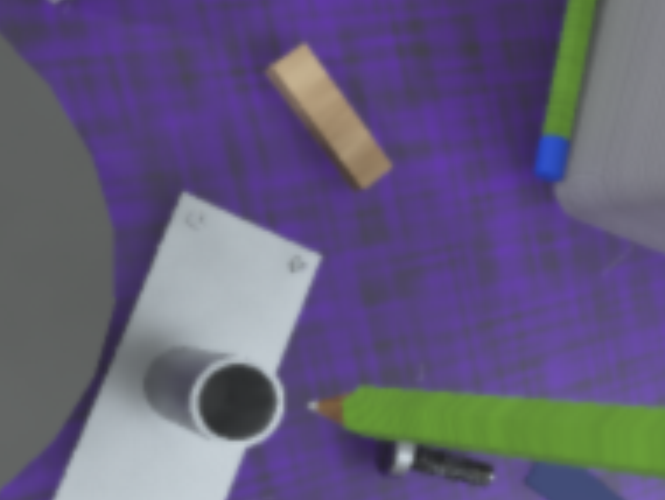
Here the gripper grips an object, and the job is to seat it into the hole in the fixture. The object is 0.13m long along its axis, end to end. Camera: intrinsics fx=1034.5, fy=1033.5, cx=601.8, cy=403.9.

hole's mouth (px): (238, 402)
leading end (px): (309, 405)
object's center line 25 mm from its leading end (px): (371, 412)
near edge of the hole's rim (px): (199, 391)
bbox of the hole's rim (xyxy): [197, 363, 277, 440]
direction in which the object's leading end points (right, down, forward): [-0.67, -0.05, 0.74]
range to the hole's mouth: 24.5 cm
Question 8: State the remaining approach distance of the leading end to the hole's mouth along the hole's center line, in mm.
Unclear at this size: roughly 13 to 39 mm. A closer look would help.
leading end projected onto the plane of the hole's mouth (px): (268, 394)
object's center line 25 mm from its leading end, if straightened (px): (354, 417)
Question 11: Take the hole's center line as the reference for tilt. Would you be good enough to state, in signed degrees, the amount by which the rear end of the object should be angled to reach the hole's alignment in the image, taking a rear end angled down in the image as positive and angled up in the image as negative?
+4°
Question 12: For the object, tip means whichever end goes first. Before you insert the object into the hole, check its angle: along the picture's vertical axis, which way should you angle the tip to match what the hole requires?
Up
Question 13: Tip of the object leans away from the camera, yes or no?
No
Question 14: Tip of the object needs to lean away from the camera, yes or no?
Yes
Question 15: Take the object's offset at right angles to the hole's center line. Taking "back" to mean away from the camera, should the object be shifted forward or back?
forward
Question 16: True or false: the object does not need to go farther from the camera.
True
